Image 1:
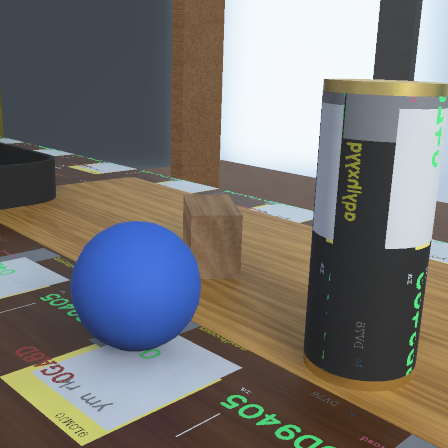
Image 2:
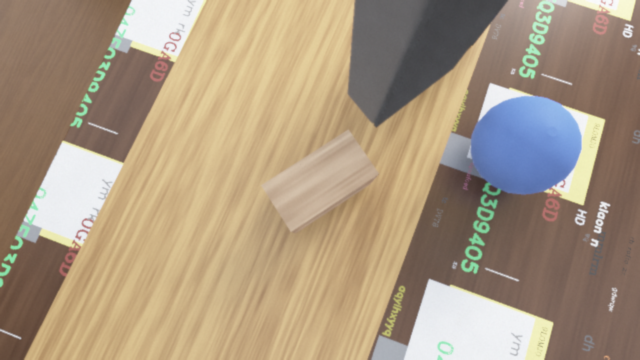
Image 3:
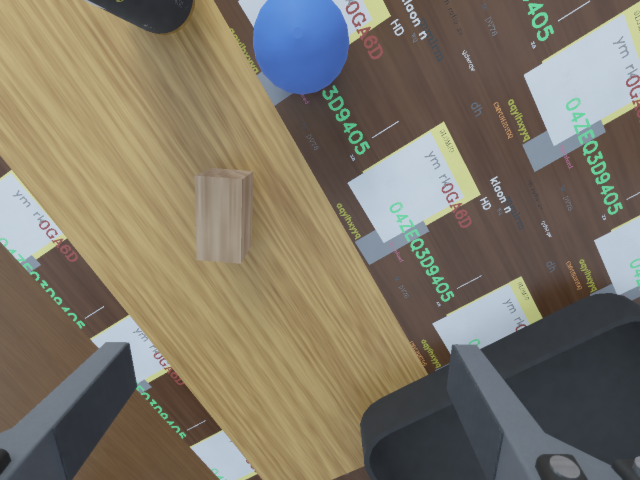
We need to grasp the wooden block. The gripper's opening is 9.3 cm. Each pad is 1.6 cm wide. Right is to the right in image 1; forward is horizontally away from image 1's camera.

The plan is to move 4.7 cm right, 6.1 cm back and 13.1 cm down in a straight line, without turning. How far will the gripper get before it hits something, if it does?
All the way
